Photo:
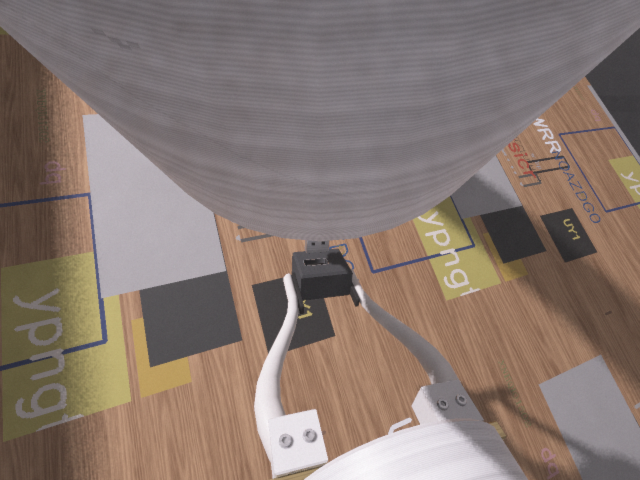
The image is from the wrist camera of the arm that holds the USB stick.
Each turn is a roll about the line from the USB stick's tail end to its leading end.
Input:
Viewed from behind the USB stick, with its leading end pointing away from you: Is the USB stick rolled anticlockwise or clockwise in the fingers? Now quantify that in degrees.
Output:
anticlockwise, 15°
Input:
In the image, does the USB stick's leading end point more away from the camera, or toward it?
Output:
away
